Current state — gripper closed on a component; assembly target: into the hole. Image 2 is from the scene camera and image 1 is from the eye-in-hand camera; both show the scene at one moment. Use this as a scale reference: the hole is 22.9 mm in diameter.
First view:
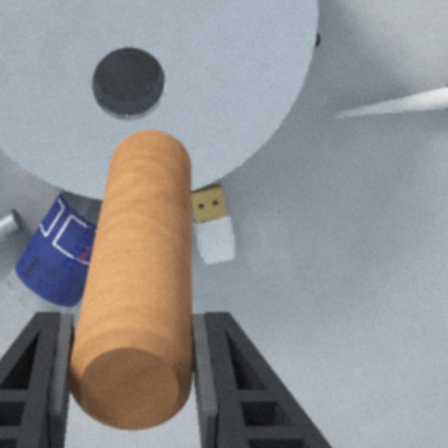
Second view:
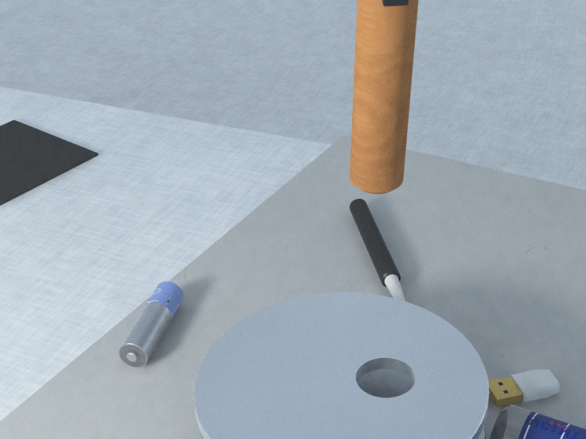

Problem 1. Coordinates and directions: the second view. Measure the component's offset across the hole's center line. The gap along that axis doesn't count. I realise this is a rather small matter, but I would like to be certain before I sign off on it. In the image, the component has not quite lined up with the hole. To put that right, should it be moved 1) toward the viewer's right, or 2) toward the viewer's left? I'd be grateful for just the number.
1
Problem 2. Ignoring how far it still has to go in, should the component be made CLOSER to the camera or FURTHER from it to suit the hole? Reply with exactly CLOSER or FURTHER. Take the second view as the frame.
CLOSER
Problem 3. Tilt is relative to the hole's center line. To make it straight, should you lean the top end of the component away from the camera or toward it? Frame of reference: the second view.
away
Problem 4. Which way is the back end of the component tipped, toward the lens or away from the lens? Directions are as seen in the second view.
Toward the lens
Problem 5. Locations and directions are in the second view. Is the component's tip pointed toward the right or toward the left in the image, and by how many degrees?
Toward the left, 3°
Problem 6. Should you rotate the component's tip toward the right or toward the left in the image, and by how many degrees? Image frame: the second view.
Toward the right, 3°
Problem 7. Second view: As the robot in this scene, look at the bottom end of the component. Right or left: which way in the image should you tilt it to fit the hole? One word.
right
